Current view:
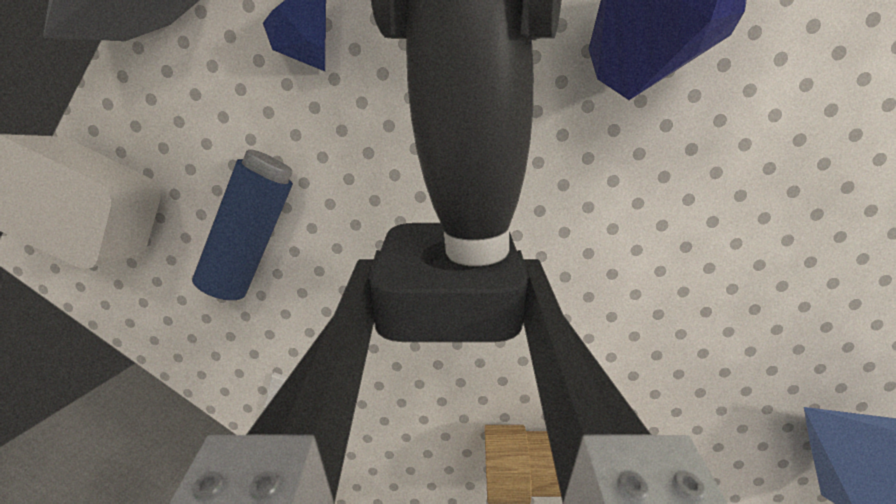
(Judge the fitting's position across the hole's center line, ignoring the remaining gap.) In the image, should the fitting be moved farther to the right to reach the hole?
No

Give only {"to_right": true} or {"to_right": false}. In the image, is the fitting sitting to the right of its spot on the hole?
{"to_right": true}

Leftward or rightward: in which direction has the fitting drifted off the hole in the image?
Rightward

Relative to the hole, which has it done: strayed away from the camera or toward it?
toward

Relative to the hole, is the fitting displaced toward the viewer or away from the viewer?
Toward the viewer

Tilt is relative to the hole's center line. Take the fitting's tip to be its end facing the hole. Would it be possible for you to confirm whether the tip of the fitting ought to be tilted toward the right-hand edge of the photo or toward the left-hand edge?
It ought to be tilted toward the left-hand edge.

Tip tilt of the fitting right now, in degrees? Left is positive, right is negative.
-4°
